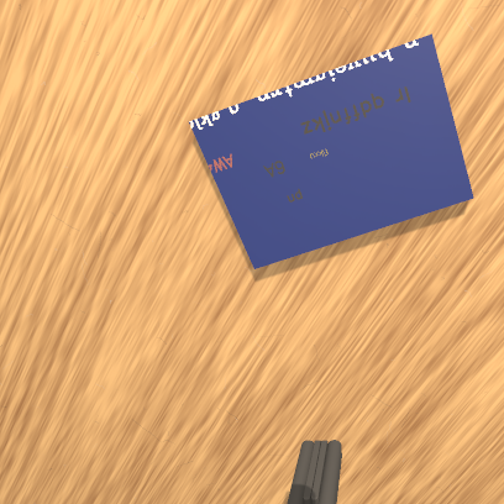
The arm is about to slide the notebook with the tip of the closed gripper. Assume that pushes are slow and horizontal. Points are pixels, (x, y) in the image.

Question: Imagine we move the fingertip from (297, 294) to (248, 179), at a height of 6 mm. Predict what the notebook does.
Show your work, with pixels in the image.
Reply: In the image, it goes mostly up.
The center of mass is at (336, 160).
The push's line passes left of the center of mass.
Pushing up, left of the center of mass, turns it clockwise.
Answer: It slides, and turns clockwise by about 30° (seen from above).
